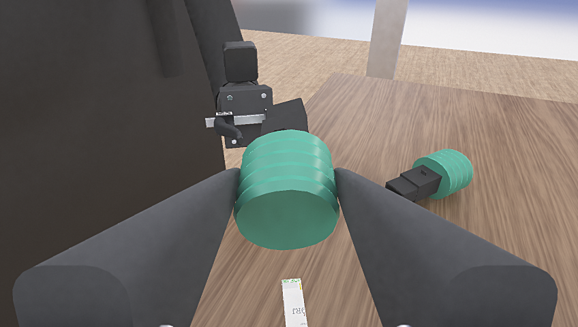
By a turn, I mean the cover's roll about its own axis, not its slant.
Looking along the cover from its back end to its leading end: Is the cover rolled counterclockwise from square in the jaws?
Yes
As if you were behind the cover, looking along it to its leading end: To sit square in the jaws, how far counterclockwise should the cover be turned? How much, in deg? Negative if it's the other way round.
-17
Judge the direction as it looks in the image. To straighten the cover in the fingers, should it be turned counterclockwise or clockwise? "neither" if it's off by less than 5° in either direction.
Clockwise
